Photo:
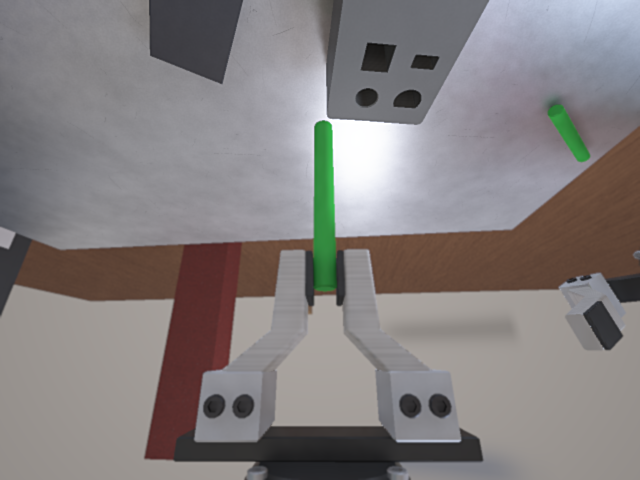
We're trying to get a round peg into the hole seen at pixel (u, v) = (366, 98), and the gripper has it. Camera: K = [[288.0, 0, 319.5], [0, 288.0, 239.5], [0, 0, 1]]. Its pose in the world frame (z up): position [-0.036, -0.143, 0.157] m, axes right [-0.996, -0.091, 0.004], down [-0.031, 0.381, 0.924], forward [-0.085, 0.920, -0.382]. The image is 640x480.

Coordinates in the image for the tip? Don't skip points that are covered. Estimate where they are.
x=323, y=125
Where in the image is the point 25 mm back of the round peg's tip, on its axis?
x=323, y=171
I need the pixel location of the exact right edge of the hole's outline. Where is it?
x=377, y=97
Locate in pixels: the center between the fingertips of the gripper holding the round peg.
x=324, y=259
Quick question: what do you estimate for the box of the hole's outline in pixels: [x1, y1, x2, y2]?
[355, 88, 377, 107]
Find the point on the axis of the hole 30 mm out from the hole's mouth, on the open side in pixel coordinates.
x=370, y=148
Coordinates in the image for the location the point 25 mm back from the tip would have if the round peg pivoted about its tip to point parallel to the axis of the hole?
x=323, y=171
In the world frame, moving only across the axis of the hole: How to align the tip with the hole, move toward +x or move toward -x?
-x
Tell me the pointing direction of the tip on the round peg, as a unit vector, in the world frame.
[0.00, 0.00, -1.00]
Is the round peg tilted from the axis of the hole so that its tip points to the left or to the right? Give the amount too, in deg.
0°
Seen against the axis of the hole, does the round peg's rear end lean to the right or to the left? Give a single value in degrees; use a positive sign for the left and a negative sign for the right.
0
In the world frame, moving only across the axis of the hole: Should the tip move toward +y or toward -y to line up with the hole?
-y
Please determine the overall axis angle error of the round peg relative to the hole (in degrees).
0
